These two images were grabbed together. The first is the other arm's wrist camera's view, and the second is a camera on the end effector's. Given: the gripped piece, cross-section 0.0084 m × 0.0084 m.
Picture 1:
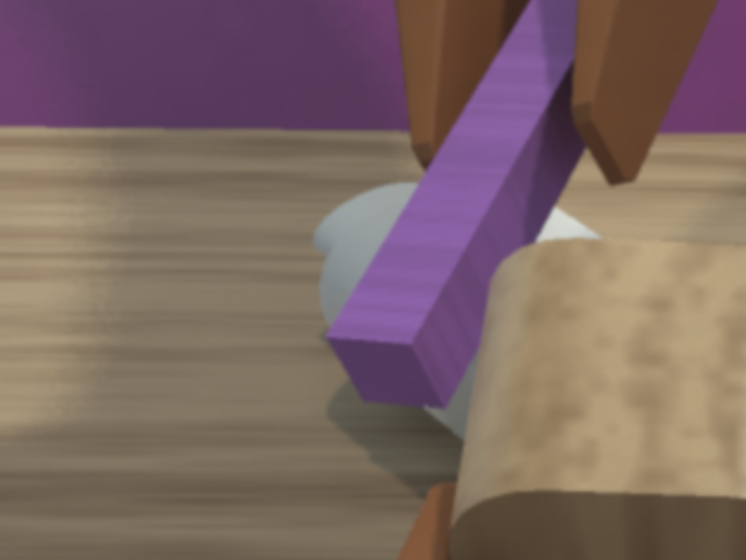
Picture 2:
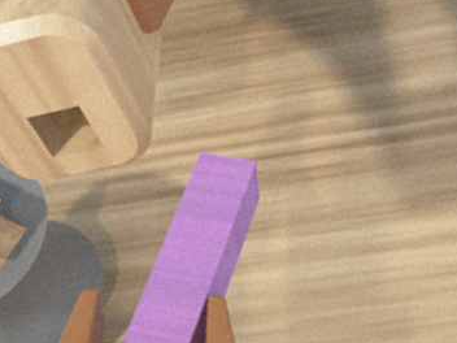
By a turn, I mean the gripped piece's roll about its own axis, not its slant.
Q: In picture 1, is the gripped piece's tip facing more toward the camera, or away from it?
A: Toward
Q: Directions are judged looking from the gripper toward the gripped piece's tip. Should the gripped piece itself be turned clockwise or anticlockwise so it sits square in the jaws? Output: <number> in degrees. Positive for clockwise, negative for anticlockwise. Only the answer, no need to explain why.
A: 7
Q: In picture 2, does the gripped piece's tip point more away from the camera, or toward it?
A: Away
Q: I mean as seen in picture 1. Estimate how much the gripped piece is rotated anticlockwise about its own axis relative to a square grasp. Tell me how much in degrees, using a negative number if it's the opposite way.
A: -7
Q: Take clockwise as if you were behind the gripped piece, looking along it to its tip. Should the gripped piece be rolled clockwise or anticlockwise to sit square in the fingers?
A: Clockwise
